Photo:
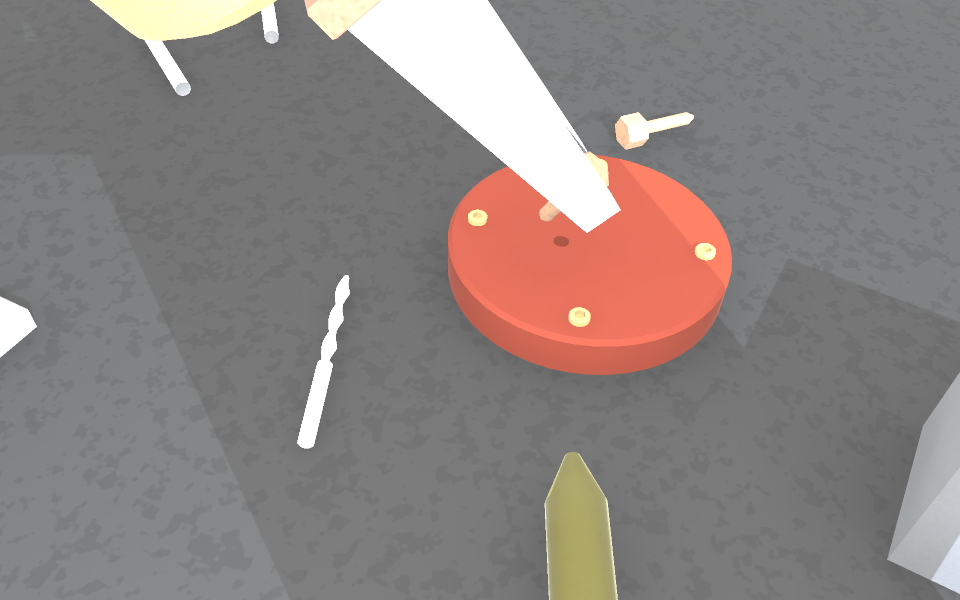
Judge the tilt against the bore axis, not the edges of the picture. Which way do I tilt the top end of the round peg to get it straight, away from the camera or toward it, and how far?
Away from the camera, 20 degrees
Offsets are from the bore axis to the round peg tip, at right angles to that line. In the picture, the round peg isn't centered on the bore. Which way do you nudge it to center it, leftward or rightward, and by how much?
Rightward, 6.0 mm
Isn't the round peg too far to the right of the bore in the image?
No
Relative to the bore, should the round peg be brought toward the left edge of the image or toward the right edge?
It should be brought toward the right edge.
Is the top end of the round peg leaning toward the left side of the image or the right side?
Right side
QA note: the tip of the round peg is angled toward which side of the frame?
Left
